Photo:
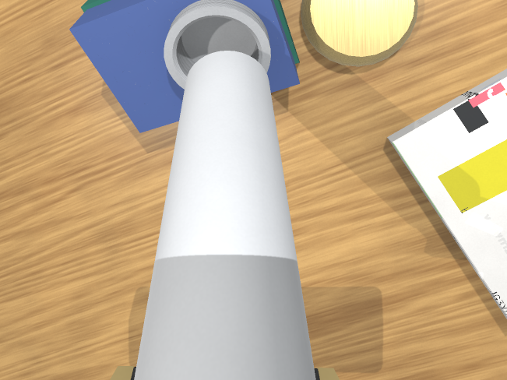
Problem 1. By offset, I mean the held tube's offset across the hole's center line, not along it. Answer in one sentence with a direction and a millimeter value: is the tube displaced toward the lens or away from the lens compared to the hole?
It is displaced 8 mm away from the lens.
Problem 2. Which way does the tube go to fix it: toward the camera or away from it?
Toward the camera, 8 mm.
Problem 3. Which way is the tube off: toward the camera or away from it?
Away from the camera, 8 mm.
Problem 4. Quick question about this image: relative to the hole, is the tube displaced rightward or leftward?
It's displaced rightward.
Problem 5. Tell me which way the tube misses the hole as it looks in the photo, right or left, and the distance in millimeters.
Right, 5 millimeters
